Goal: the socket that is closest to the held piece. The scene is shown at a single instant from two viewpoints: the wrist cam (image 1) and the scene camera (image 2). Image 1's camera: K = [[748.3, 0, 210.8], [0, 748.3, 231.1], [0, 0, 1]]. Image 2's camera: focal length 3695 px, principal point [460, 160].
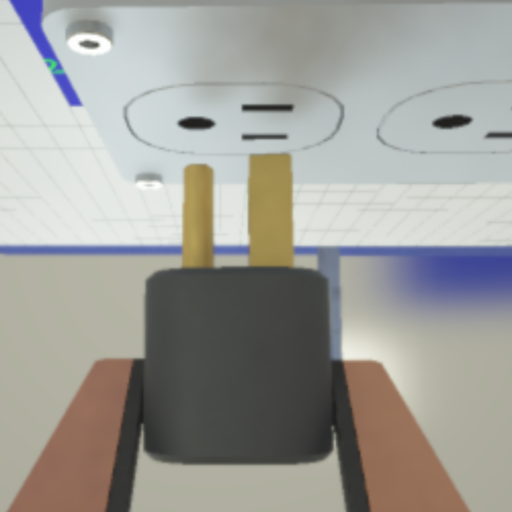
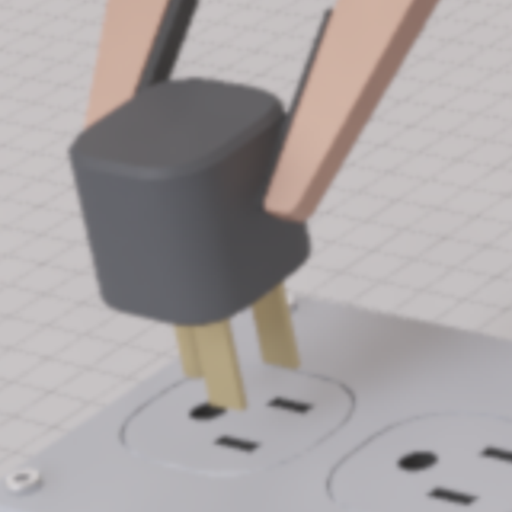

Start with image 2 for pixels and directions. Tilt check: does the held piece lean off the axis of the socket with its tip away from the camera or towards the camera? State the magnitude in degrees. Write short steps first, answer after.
Tip at [229, 380]
30 mm back along its center line: [191, 202]
If it were straight, that would be at [196, 198]
The difference has a component of 2.9 px towards the camera
At about 2.76 px/mm, that's 2.9 / 2.76 = 1.1 mm
Its rear end leans asin(1.1 / 30) = 2° that way, so its tip points away from the camera
Answer: 2 degrees away
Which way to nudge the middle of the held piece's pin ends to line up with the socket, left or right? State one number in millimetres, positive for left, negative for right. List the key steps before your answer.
Tip at [229, 380], socket at [237, 418]
Gap along the axis ≈ 6.8 mm
Pushed straight in, it lands at [236, 420]
Its miss has a component of 1.2 px left
Scale that way ≈ 6.68 px/mm
Offset = 1.2 / 6.68 = 0.2 mm
Answer: -0.2
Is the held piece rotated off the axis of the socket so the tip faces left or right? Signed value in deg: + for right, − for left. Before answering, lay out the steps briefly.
Tip at [229, 380]
30 mm back along its center line: [191, 202]
If it were straight, that would be at [196, 198]
The difference has a component of 5.2 px left
At about 6.88 px/mm, that's 5.2 / 6.88 = 0.8 mm
Its rear end leans asin(0.8 / 30) = 2° that way, so its tip points right
Answer: 2
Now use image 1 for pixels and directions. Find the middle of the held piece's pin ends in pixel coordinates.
[235, 166]
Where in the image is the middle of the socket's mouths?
[233, 123]
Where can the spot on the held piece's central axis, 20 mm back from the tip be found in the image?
[236, 293]
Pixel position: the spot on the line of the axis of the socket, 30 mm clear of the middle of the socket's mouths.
[233, 313]
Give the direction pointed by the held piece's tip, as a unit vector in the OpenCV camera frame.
[0.00, -0.99, 0.17]
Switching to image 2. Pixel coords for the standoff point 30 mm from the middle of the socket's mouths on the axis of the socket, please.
[205, 239]
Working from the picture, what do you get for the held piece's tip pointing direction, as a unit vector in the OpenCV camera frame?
[0.16, 0.89, 0.44]
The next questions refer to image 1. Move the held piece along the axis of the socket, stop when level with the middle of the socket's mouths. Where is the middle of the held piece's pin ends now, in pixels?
[235, 124]
